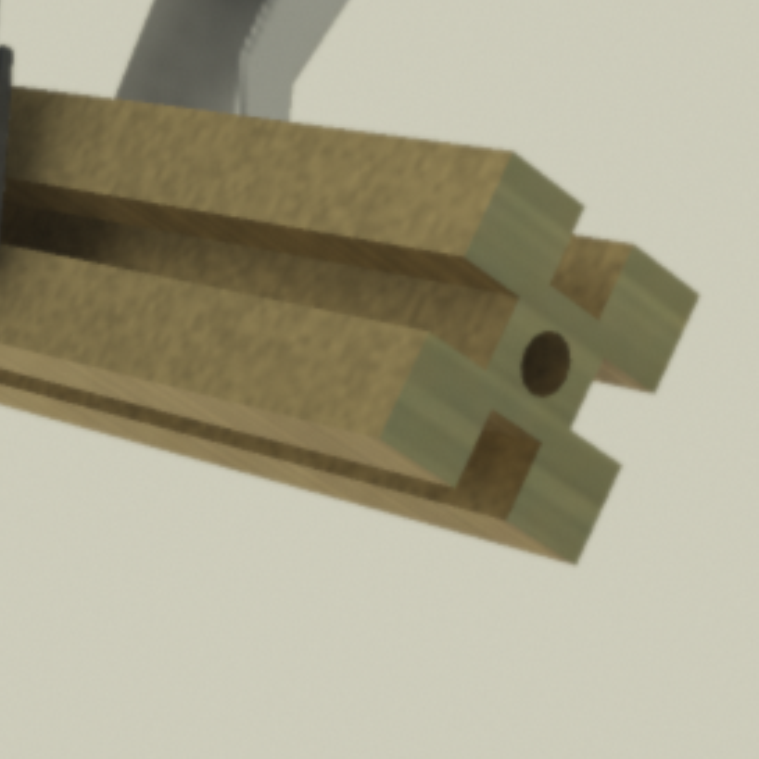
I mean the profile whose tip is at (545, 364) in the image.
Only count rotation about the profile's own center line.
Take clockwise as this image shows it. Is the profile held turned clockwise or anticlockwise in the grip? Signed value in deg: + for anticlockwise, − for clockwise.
-7.5

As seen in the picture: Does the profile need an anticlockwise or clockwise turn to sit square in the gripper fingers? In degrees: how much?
7.5° anticlockwise

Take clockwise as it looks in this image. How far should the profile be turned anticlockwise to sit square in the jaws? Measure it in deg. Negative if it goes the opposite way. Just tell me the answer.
7.5
